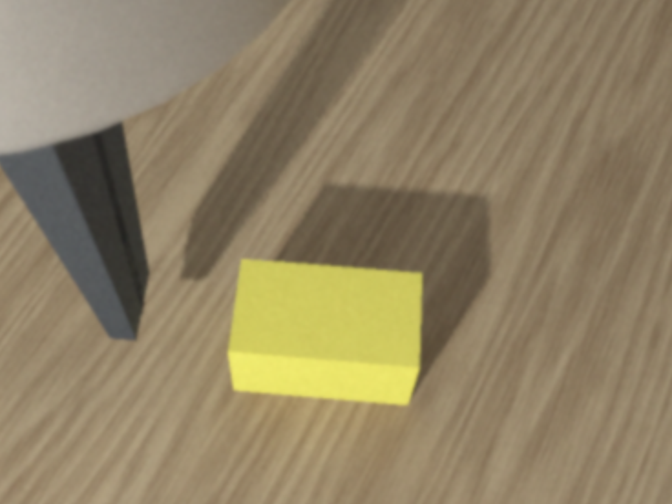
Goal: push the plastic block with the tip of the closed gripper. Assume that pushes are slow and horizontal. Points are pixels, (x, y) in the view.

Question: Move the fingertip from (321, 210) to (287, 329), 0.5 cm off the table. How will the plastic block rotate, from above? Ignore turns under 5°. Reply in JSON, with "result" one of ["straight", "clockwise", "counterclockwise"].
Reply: {"result": "counterclockwise"}
